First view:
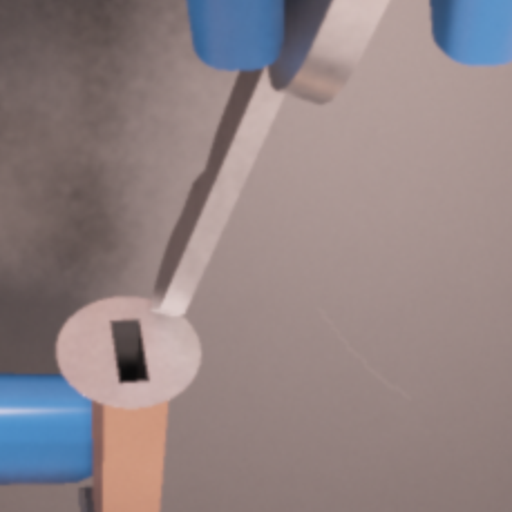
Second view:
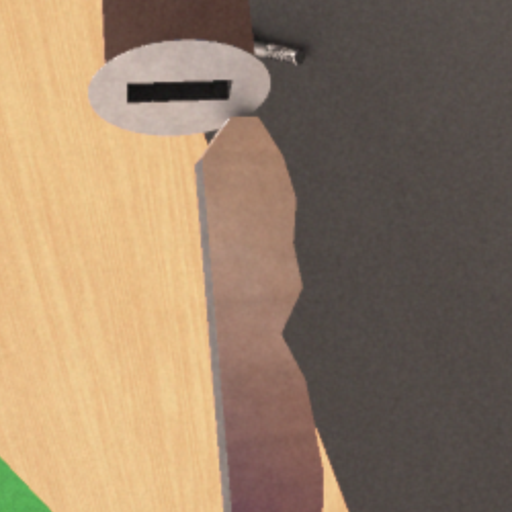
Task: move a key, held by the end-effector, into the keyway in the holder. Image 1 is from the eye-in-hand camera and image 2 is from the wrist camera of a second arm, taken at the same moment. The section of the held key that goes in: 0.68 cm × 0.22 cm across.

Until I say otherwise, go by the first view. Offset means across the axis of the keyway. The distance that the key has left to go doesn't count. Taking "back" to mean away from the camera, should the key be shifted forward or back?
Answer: forward

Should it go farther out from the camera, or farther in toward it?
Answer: Farther in toward the camera, 5.2 mm.

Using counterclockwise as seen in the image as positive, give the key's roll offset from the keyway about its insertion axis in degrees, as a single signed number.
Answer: -9

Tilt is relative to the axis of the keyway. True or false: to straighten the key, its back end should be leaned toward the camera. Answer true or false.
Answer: true

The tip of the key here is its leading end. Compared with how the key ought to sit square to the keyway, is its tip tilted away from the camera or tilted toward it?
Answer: Toward it

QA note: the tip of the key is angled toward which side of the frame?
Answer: Left
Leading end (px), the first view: (163, 305)
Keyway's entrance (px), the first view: (129, 350)
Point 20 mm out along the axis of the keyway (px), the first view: (135, 190)
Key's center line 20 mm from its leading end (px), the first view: (234, 143)
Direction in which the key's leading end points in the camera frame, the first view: [-0.39, 0.60, 0.69]
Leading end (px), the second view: (240, 120)
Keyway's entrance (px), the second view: (179, 91)
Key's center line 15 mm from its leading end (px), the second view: (258, 326)
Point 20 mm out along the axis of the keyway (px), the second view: (201, 366)
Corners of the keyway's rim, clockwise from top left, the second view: (127, 82), (232, 79), (229, 99), (126, 102)
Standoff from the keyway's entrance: 0.5 mm
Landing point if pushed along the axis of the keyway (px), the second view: (239, 114)
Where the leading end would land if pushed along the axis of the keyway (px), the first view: (163, 309)
